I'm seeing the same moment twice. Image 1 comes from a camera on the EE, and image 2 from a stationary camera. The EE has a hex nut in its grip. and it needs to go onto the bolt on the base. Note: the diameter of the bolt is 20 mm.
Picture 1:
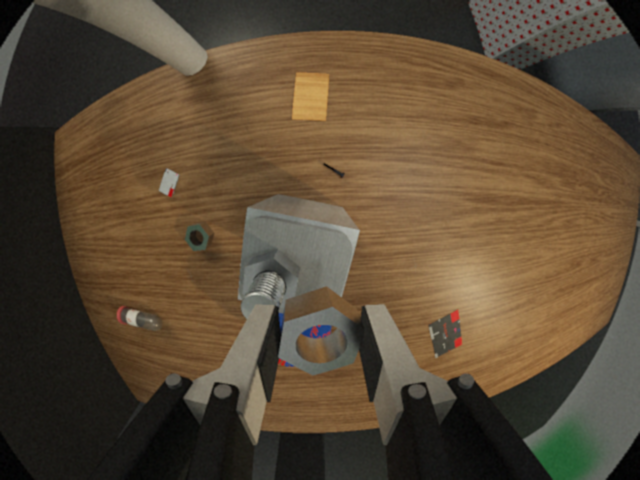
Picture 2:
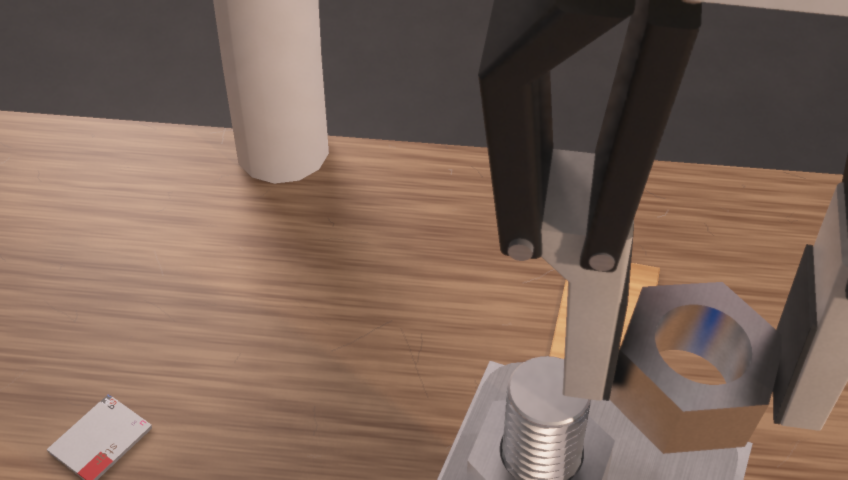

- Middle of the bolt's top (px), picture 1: (258, 310)
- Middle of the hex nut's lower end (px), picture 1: (317, 321)
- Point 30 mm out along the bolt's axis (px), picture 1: (241, 350)
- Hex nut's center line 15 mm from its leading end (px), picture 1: (321, 342)
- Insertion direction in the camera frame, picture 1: [0.00, -0.27, 0.96]
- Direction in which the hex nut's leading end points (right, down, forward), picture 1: [-0.10, -0.27, 0.96]
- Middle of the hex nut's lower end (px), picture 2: (682, 388)
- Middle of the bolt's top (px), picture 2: (549, 388)
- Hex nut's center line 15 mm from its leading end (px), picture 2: (701, 349)
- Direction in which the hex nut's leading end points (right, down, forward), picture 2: [-0.10, 0.64, 0.76]
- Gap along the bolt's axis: 0.7 cm
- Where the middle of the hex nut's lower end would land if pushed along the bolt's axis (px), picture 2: (677, 406)
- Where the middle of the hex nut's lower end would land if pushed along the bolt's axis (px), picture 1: (317, 312)

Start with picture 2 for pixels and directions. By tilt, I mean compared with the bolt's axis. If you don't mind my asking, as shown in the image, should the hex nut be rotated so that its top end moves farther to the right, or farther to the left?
Its top end should move 6° farther to the left.

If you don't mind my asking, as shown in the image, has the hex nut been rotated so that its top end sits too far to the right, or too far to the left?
Its top end sits 6° too far to the right.

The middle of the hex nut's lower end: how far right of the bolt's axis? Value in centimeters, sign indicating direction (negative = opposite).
+2.9

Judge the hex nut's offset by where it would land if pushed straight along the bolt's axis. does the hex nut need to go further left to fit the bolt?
yes

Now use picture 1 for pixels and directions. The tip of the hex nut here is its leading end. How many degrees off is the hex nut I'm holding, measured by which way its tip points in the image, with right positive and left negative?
-6°

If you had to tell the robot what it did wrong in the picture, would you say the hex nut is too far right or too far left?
I'd say it's too far right.
